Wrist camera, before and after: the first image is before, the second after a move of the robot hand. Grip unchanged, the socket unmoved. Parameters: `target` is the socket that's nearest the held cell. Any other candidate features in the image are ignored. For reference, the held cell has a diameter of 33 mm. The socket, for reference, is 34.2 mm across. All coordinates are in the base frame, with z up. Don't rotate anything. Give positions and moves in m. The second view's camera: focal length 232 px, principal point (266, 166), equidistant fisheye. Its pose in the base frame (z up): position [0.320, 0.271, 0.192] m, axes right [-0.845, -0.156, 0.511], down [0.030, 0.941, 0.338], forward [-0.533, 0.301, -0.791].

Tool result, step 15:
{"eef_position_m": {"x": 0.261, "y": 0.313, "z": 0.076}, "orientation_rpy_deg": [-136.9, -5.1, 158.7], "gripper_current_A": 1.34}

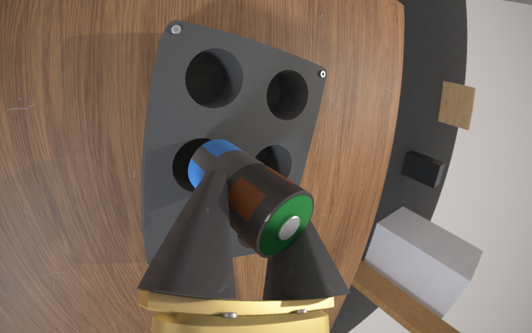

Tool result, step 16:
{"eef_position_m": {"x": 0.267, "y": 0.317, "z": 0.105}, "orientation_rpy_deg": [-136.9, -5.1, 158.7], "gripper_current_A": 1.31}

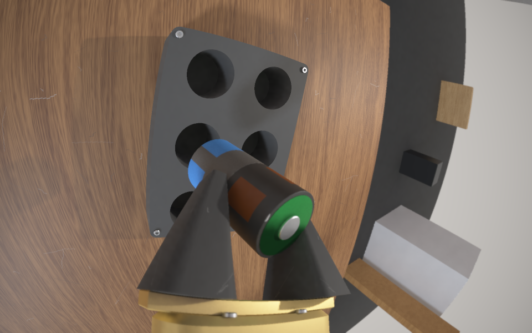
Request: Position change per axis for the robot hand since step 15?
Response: {"x": 0.006, "y": 0.004, "z": 0.029}
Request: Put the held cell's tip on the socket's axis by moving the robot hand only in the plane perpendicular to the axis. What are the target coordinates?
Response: {"x": 0.267, "y": 0.315, "z": 0.105}
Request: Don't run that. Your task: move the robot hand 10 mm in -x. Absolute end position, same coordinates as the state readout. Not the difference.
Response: {"x": 0.257, "y": 0.317, "z": 0.105}
